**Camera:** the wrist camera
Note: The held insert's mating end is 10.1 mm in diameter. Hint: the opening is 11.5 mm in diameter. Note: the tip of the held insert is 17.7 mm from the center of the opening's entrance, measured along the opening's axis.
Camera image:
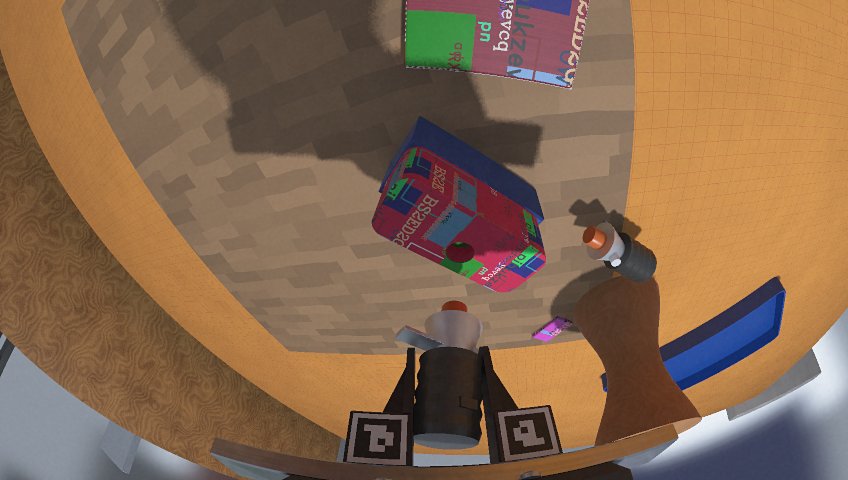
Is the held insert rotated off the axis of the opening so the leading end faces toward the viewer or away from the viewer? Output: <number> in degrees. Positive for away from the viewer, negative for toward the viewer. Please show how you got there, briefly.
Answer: If it were straight, the held insert would be seen about 55° from end-on
It's seen about 52° from end-on
Its tail end leans 55 - 52 = 3° toward the viewer, so its leading end points away from the viewer
Answer: 3

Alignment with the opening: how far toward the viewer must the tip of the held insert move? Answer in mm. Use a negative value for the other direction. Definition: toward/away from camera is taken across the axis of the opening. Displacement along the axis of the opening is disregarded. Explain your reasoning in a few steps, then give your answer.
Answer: Leading end at (454, 308), opening at (460, 252)
Gap along the axis ≈ 17.7 mm
Pushed straight in, it lands at (456, 274)
Its miss has a component of 21.3 px away from the viewer
Scale that way ≈ 1.68 px/mm
Offset = 21.3 / 1.68 = 12.7 mm
Answer: 12.7

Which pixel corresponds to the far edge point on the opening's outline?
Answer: (459, 263)

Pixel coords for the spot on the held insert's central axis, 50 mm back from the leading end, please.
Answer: (445, 436)

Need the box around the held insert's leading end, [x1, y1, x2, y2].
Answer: [442, 300, 467, 315]

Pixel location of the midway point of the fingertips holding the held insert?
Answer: (447, 351)

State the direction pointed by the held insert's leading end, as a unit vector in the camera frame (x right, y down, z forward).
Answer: [0.11, -0.64, 0.76]

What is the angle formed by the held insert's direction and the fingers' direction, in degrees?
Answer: 10°

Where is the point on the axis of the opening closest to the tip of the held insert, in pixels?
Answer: (458, 288)

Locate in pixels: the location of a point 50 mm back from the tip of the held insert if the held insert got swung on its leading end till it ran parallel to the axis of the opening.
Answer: (445, 438)
